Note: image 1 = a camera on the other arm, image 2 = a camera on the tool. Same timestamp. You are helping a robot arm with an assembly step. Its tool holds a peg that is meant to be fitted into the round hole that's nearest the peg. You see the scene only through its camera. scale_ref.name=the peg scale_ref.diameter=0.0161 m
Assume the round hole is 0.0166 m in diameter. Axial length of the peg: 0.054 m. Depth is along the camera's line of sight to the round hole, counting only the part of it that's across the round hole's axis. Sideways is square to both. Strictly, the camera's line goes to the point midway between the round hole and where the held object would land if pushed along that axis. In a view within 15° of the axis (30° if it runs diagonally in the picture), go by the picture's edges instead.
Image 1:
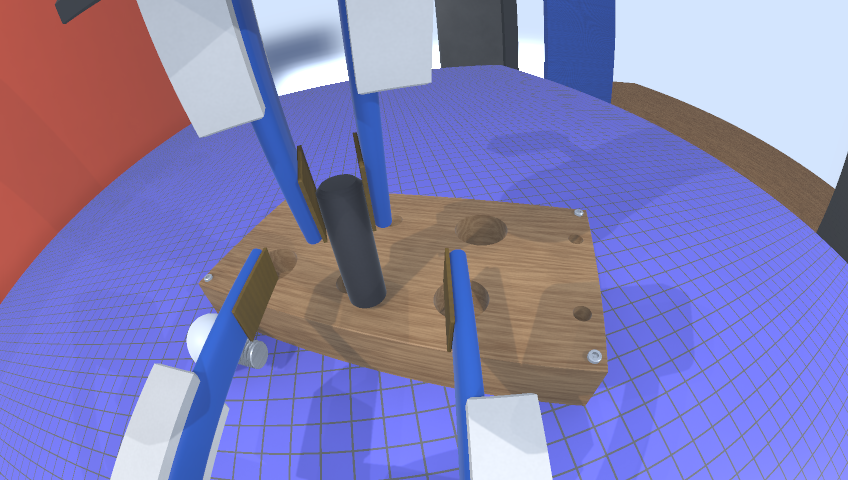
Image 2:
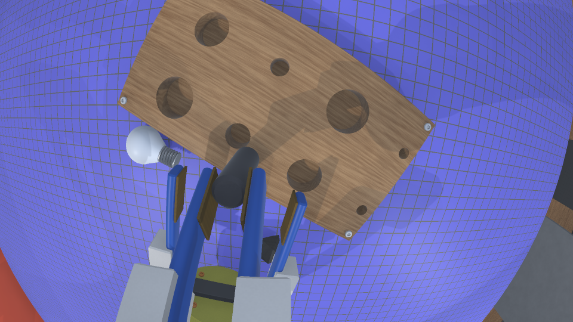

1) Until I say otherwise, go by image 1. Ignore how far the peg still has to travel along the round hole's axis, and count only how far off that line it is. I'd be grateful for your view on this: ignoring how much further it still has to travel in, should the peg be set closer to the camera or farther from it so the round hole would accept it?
farther
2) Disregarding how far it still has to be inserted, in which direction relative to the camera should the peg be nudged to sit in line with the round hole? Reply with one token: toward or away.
away
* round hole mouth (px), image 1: [353, 280]
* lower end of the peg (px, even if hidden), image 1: [368, 297]
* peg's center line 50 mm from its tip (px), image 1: [340, 193]
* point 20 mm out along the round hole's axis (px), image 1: [342, 246]
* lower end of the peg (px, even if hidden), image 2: [247, 158]
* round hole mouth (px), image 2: [237, 136]
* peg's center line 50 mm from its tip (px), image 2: [230, 189]
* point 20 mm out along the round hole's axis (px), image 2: [230, 143]
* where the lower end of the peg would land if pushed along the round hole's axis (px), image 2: [247, 157]
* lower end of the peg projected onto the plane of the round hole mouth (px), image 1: [369, 299]
